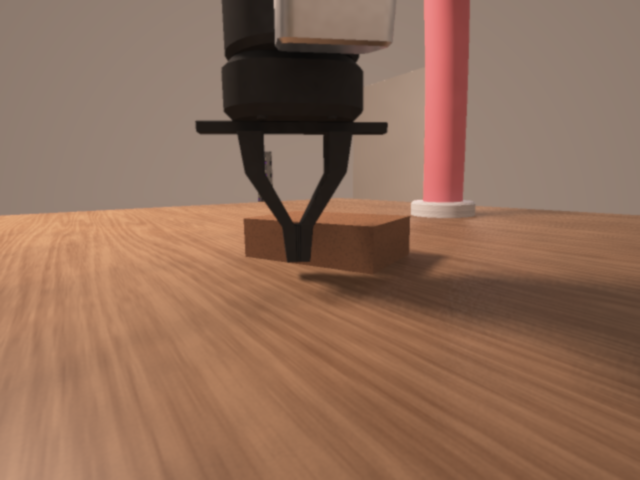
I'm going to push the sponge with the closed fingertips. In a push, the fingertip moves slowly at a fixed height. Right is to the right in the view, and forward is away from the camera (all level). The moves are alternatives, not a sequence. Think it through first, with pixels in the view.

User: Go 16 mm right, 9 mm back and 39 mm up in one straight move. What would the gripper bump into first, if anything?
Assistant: Path of the gripper's tip: (297, 259) to (325, 190)
Height above the table: 9 mm to 49 mm
Nothing is in the way.
Answer: Nothing

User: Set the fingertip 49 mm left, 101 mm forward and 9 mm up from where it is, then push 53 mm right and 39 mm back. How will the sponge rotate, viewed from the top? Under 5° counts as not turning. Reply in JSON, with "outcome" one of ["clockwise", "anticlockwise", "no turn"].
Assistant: Center of mass: (327, 236)
Path: (247, 222) to (307, 228)
Looking along the push, its line passes 2 mm right of the center of mass.
That leaves almost no lever to turn it.
Answer: {"outcome": "no turn"}

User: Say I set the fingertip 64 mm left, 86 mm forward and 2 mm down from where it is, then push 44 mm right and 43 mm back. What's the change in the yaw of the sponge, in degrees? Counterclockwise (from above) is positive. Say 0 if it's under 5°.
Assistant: Center of mass: (327, 236)
Path: (225, 239) to (272, 248)
Looking along the push, its line passes 34 mm right of the center of mass.
Pushing on the right turns it counterclockwise.
Answer: 20

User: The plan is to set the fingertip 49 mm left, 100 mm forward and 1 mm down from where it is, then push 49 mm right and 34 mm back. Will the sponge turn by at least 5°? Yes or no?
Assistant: Center of mass: (327, 236)
Path: (247, 234) to (303, 240)
The line of the push goes through the center of mass.
That leaves almost no lever to turn it.
Answer: No

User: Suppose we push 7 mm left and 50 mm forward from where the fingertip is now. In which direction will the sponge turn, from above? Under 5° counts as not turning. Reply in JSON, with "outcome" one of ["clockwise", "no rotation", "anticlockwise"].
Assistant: Center of mass: (327, 236)
Path: (297, 259) to (292, 243)
Looking along the push, its line passes 25 mm left of the center of mass.
Pushing on the left turns it clockwise.
Answer: {"outcome": "clockwise"}
